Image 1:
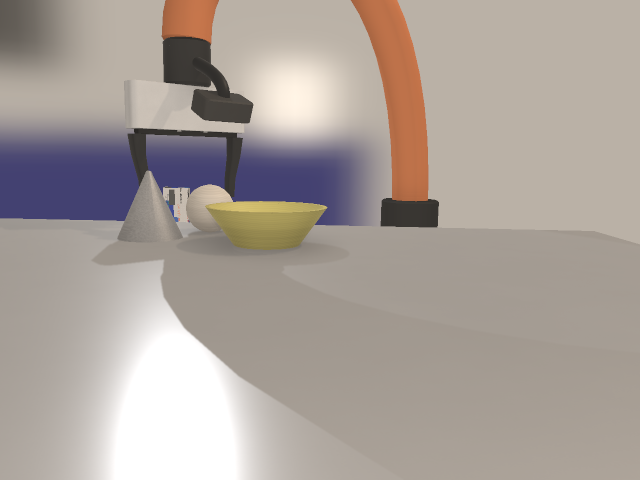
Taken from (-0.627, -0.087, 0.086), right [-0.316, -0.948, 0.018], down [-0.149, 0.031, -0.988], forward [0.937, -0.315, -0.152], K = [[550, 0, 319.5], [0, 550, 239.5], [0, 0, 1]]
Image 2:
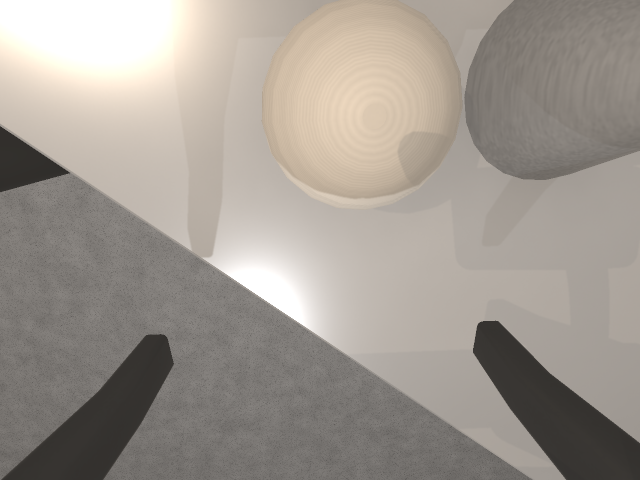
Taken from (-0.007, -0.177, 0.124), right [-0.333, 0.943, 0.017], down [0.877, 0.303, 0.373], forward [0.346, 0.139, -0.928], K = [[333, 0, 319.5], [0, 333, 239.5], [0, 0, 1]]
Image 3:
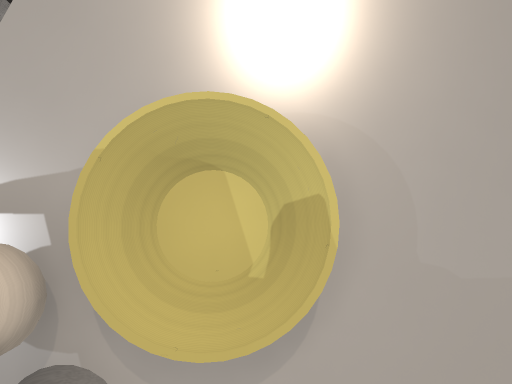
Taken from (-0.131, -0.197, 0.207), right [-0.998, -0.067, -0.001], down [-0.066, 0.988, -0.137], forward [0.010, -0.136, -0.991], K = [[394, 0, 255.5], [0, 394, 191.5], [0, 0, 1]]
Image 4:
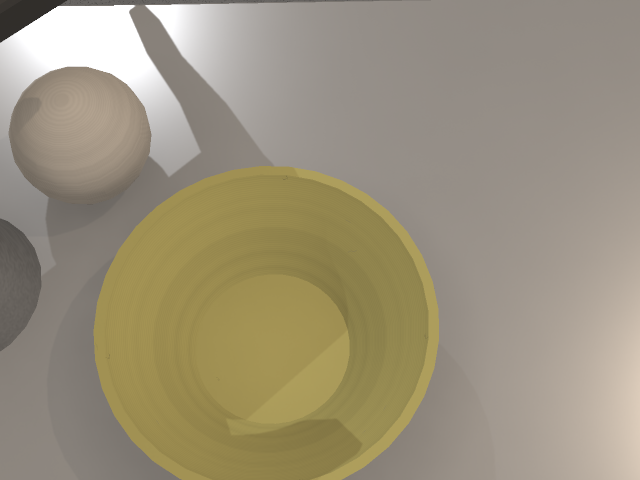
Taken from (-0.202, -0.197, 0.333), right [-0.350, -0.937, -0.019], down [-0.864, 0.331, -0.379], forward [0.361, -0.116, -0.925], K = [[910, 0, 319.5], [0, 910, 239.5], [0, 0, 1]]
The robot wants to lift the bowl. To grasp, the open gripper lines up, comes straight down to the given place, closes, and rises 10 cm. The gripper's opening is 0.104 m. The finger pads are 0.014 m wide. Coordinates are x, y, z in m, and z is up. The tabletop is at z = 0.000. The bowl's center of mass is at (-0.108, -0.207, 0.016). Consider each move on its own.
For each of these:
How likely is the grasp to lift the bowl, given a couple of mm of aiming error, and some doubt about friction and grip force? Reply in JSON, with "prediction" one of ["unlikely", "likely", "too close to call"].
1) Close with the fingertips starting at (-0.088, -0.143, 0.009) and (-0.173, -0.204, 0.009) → {"prediction": "too close to call"}
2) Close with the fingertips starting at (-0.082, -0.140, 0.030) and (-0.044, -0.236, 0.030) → {"prediction": "unlikely"}
